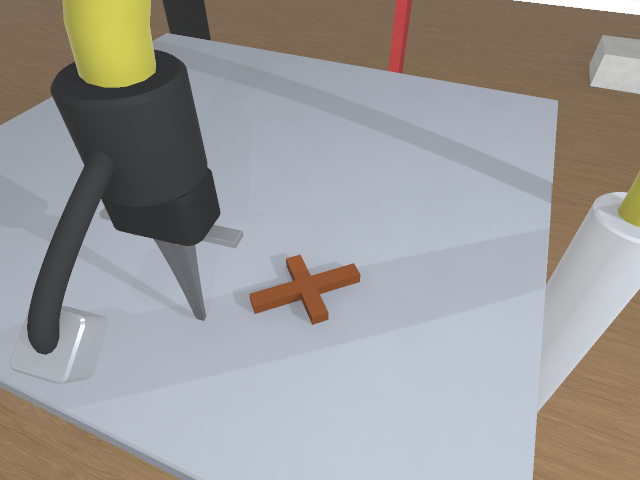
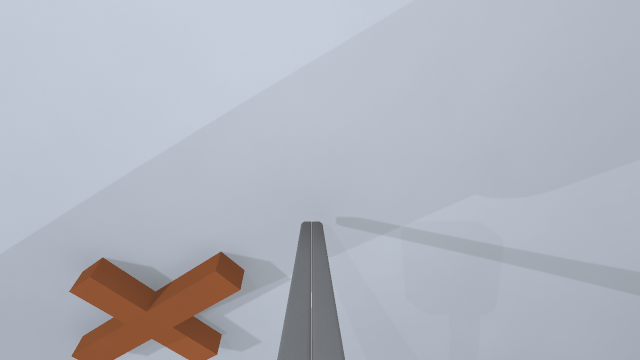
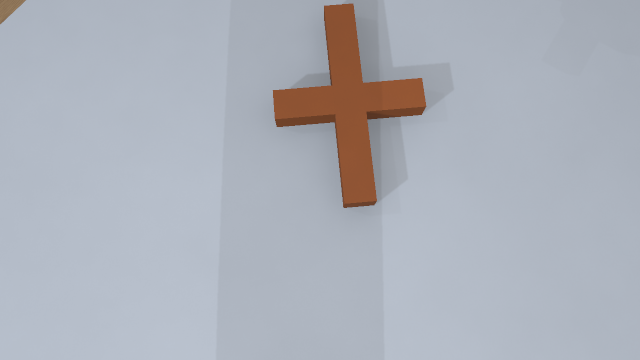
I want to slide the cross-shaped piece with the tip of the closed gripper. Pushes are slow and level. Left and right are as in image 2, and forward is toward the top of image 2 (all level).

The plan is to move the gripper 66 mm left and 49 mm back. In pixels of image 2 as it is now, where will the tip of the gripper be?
[179, 301]

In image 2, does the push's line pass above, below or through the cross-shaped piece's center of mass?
Through it

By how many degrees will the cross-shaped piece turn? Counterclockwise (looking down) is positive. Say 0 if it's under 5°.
0
